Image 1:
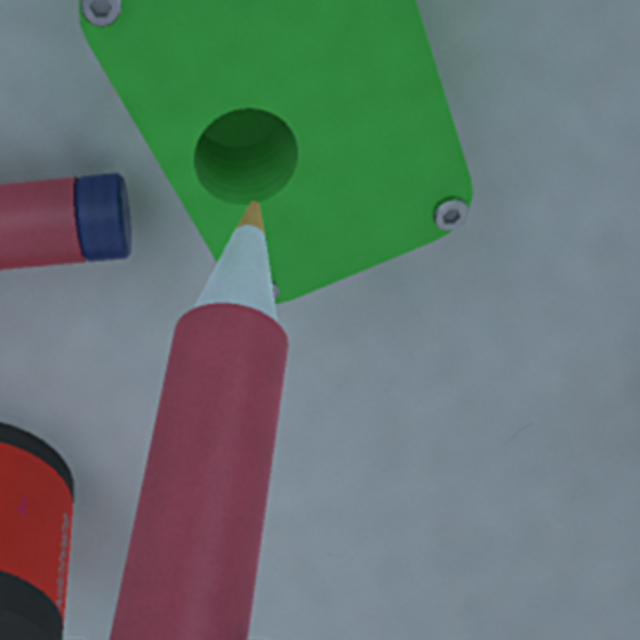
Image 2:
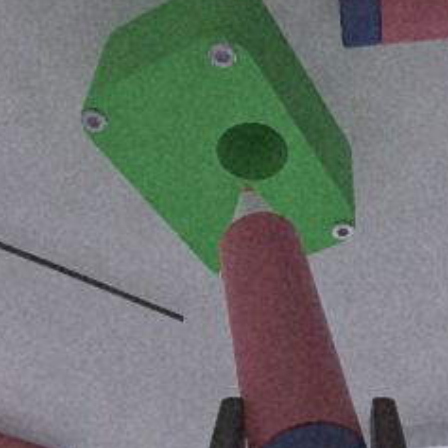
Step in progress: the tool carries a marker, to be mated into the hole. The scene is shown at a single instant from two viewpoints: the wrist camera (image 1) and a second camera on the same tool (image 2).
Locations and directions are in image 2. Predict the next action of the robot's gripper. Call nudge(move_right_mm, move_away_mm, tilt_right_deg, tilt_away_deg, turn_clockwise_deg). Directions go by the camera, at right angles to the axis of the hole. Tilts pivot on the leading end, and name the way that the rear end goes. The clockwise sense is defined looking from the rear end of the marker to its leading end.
nudge(0.8, 0.3, -8, 13, 0)
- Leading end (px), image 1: [254, 205]
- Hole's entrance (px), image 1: [245, 158]
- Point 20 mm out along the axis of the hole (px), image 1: [252, 220]
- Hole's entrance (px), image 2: [252, 152]
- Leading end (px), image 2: [246, 186]
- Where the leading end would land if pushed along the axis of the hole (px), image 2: [249, 151]
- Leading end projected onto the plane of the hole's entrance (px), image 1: [249, 160]
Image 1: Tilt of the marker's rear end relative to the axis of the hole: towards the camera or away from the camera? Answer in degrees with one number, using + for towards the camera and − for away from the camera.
-10.3
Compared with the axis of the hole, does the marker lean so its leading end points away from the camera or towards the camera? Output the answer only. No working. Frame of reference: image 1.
Towards
